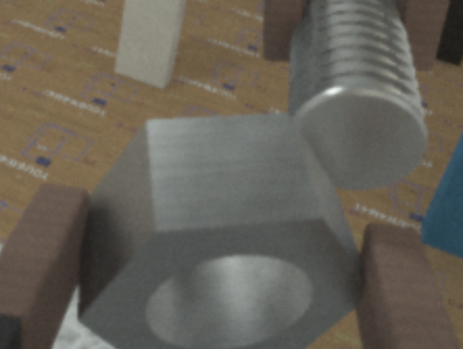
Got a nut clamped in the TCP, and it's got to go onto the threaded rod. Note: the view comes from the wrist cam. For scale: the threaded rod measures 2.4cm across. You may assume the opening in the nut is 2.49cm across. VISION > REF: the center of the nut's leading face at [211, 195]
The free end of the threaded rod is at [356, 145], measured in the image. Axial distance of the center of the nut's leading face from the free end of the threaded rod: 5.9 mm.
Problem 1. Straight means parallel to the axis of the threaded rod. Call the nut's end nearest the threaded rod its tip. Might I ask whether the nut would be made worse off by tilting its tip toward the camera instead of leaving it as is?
Yes

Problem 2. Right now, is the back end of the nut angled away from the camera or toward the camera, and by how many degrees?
Away from the camera, 4 degrees

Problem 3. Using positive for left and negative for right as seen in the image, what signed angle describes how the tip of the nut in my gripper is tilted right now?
15°

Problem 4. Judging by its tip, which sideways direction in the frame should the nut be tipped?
Right

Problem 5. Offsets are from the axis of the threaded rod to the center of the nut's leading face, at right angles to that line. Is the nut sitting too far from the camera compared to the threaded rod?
Yes

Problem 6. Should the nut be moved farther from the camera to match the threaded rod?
No

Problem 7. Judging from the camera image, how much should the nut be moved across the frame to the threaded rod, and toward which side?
24 mm toward the right

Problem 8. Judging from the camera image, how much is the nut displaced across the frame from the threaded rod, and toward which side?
24 mm toward the left
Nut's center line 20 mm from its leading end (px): [229, 303]
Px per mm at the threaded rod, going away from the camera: 4.4
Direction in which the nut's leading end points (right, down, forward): [-0.12, -0.59, 0.80]
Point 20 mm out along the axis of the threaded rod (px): [365, 243]
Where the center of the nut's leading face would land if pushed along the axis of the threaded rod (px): [215, 170]
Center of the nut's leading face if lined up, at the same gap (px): [358, 170]
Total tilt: 15°
